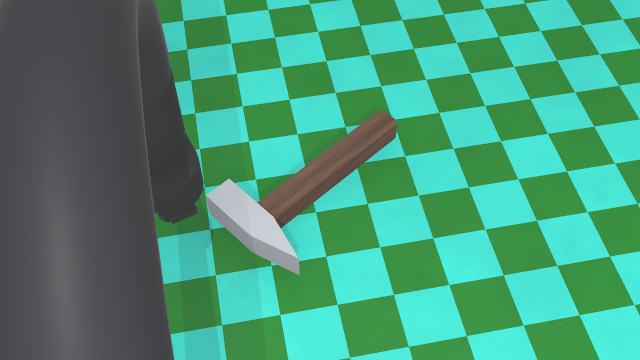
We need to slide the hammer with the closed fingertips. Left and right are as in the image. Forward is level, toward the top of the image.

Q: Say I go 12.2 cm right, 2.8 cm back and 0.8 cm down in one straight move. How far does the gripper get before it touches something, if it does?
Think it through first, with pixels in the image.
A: Path of the gripper's tip: [171, 209] to [325, 244]
Height above the table: 1.9 cm to 1.1 cm
After 2.7 cm, a finger hits the hammer at [210, 199].
Answer: About 2.7 cm
